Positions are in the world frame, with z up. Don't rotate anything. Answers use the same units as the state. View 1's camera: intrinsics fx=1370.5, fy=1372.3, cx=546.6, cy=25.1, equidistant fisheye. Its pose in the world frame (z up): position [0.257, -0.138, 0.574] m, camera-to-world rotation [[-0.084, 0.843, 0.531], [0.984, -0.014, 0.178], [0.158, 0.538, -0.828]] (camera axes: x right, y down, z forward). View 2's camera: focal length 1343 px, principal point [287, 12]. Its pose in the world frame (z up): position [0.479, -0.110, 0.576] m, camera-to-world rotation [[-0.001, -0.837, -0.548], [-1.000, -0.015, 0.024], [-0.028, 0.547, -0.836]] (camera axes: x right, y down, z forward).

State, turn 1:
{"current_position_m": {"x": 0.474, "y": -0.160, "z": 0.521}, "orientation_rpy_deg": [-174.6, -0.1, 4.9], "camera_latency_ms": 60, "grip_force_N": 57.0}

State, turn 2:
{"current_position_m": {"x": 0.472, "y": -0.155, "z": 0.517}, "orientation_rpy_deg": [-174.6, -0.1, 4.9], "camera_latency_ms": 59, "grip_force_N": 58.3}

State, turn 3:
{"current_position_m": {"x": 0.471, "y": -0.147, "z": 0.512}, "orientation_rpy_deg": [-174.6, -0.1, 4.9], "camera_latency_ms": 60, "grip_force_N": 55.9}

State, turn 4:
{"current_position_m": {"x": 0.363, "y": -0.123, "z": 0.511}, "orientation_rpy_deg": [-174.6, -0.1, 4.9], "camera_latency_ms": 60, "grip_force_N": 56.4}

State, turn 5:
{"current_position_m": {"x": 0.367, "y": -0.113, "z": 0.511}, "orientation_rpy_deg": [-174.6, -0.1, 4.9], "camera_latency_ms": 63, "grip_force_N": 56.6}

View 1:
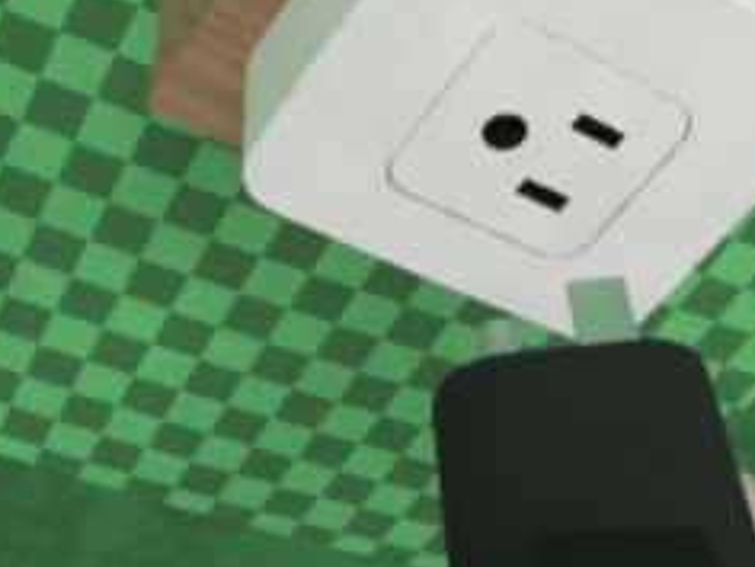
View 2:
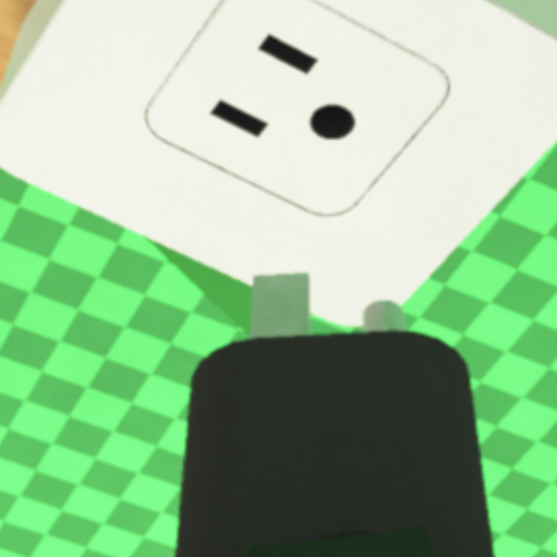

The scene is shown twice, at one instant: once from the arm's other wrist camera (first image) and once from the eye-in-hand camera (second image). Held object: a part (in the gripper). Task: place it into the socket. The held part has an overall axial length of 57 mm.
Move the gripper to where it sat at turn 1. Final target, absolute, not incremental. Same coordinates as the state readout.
{"x": 0.474, "y": -0.160, "z": 0.521}
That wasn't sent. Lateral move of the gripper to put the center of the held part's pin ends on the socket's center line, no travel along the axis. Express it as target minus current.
{"x": 0.003, "y": 0.005, "z": 0.000}
